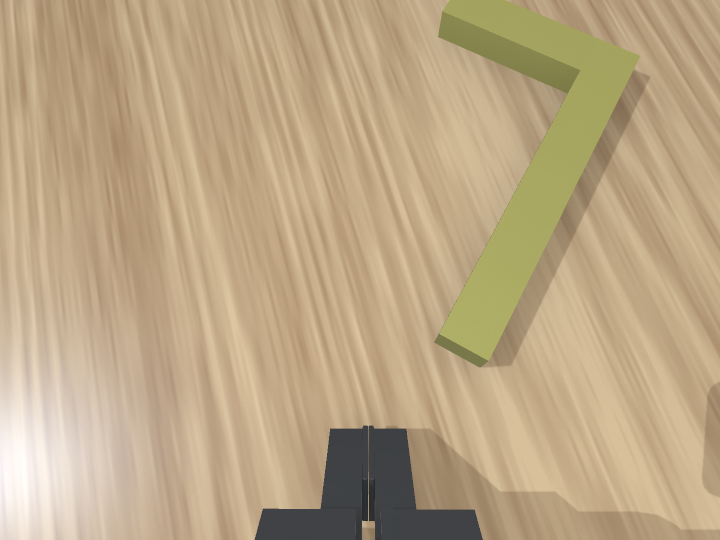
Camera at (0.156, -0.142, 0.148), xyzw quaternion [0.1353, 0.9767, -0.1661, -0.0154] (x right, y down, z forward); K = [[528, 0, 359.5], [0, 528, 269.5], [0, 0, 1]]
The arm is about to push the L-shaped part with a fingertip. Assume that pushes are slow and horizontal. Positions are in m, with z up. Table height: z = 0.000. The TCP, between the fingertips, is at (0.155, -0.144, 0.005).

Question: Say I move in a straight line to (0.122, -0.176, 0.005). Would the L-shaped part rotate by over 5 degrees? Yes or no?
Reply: No

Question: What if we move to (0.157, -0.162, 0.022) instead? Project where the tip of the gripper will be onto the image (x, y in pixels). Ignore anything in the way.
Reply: (340, 368)

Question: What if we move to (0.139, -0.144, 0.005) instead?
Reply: (429, 426)
